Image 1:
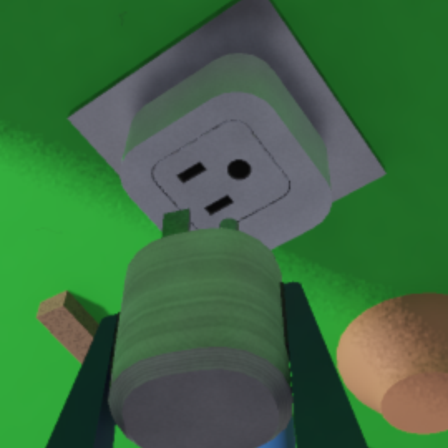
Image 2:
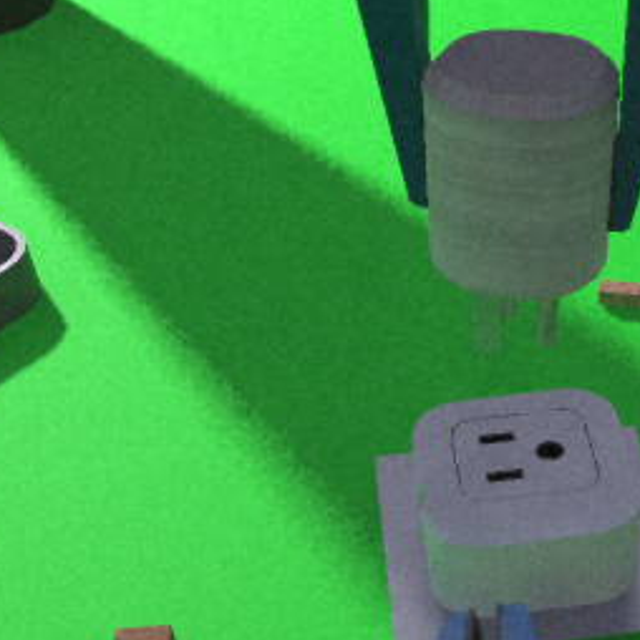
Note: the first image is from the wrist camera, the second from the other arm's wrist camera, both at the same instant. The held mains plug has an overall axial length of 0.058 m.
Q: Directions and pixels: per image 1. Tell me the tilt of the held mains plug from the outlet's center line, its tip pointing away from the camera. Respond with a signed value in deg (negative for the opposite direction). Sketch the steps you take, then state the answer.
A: If it were straight, the held mains plug would be seen about 37° from end-on
It's seen about 37° from end-on
Its rear end leans 37 - 37 = 0°
Answer: 0

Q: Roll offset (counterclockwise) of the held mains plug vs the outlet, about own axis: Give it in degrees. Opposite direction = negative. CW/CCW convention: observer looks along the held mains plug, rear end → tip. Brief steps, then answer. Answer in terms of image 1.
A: Across its tip, its midline runs from (172, 235) to (238, 222)
Matched to the outlet, that would run from (177, 245) to (233, 213)
So it's rolled about 22° clockwise
Answer: -22

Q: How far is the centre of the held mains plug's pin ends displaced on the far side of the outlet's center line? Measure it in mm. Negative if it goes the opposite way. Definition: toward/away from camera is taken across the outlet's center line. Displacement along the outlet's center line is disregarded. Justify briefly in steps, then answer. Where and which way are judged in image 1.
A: Image 1: tip at (205, 229), outlet at (220, 180)
Image 2: tip at (518, 337), outlet at (523, 453)
Let g be the gap along the axis, d the offset away from image 1's camera, and s the offset to the right in image 1
s ≈ -3.0 mm
In image 1 it looks 11.9 mm out along the axis: 0.55 g + 0.83 d + 0.01 s = 11.9
In image 2 it looks 24.0 mm out along the axis: 0.76 g - 0.56 d - 0.34 s = 24.0
Solving: g = 27.4 mm, d = -3.8 mm
Answer: -3.8

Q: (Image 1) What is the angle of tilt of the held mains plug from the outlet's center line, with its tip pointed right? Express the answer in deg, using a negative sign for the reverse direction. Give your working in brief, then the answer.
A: Tip at (205, 229)
50 mm back along its center line: (201, 385)
If it were straight, that would be at (191, 385)
The difference has a component of 9.8 px right
At about 5.2 px/mm, that's 9.8 / 5.2 = 1.9 mm
Its rear end leans asin(1.9 / 50) = 2° that way, so its tip points left
Answer: -2
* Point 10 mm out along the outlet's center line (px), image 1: (219, 201)
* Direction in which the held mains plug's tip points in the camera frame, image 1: [0.02, -0.65, 0.76]
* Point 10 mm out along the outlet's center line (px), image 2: (522, 418)
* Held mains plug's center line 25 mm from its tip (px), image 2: (519, 230)
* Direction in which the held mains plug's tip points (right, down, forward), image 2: [0.01, 0.67, 0.74]
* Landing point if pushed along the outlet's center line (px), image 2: (521, 439)
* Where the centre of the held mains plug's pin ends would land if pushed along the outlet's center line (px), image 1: (210, 166)
